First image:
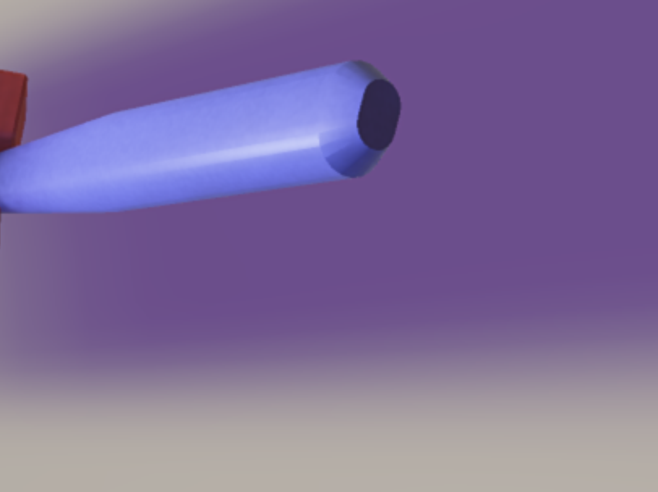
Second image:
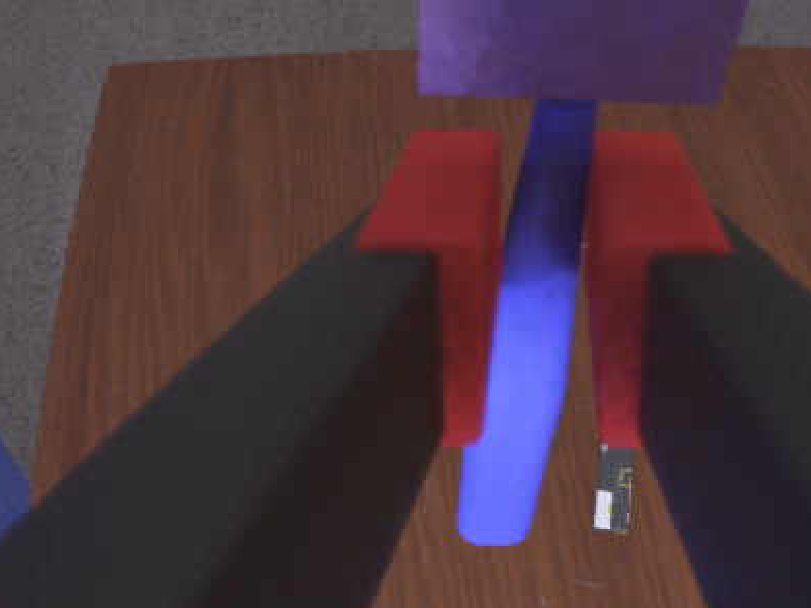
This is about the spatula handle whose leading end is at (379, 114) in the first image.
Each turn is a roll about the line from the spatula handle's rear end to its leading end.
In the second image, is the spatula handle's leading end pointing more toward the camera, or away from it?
away
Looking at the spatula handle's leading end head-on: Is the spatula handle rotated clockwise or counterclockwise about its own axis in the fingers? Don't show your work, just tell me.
clockwise
